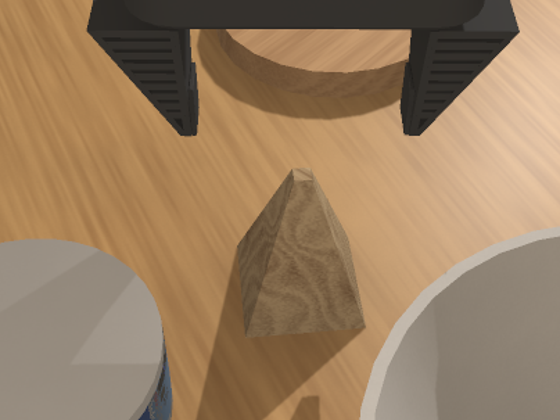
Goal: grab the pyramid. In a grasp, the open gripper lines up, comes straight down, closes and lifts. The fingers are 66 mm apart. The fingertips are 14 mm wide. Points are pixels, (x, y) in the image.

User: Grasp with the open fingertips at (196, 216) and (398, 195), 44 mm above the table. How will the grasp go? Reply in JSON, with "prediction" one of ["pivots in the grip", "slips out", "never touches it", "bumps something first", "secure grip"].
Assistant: {"prediction": "secure grip"}
